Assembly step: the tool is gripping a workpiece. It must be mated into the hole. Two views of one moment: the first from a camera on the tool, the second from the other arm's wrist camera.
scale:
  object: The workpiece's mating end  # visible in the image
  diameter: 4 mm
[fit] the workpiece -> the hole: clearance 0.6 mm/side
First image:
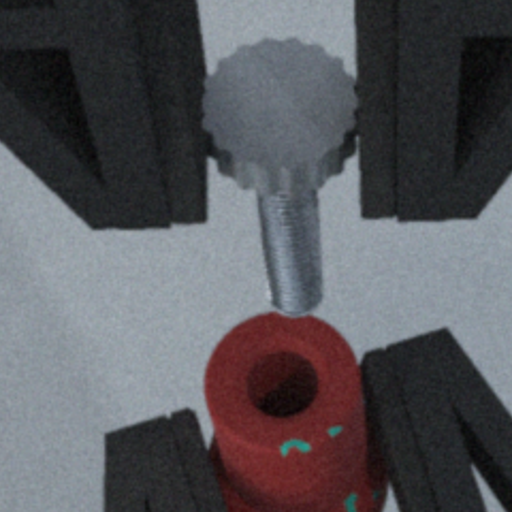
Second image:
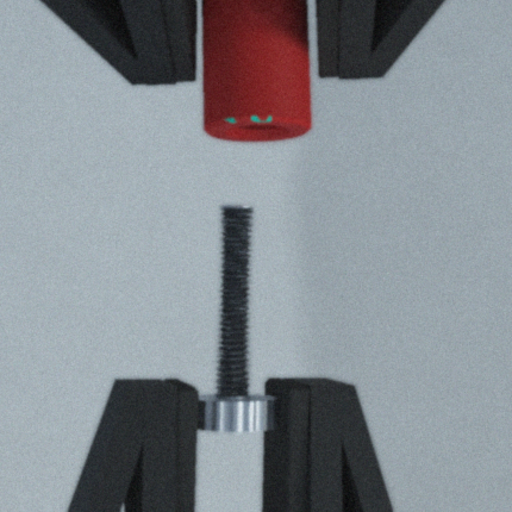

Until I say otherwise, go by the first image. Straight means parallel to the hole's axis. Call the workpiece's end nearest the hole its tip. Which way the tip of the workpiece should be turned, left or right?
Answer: It should be turned to the right.

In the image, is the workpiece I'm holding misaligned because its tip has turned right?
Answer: No

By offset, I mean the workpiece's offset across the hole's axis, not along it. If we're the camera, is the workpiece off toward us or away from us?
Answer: away from us

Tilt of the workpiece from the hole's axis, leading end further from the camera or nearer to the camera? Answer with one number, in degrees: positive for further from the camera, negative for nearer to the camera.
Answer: -5

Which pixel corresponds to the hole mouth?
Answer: (281, 379)

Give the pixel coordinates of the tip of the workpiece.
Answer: (295, 294)

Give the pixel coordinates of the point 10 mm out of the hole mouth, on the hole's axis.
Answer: (270, 323)

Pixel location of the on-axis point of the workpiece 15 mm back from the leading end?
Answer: (285, 175)

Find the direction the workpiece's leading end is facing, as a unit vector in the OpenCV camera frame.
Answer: [0.00, 0.44, 0.90]

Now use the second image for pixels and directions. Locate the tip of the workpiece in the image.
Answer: (237, 205)

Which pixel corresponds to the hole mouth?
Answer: (257, 132)

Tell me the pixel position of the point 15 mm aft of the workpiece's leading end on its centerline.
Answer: (233, 348)

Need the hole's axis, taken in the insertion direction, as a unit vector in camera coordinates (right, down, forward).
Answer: [-0.04, -0.98, 0.18]

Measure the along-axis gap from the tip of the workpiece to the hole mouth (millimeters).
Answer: 7.3

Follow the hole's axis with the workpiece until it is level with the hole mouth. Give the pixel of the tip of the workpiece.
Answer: (235, 138)

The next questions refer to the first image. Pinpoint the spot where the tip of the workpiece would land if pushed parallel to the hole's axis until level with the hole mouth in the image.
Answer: (302, 336)

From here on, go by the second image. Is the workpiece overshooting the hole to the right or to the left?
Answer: left
